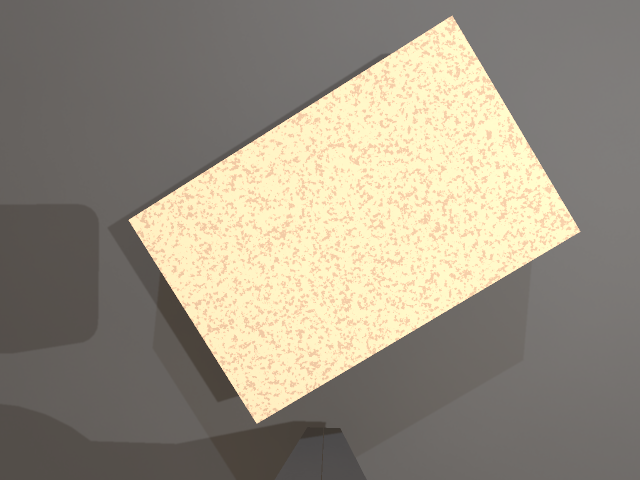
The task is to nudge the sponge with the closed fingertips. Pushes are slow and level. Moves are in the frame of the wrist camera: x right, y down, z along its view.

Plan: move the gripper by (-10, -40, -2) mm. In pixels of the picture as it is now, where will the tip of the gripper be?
(289, 311)

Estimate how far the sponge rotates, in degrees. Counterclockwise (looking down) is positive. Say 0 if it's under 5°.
-22

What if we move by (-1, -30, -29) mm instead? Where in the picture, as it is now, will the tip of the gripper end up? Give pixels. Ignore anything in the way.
(319, 373)
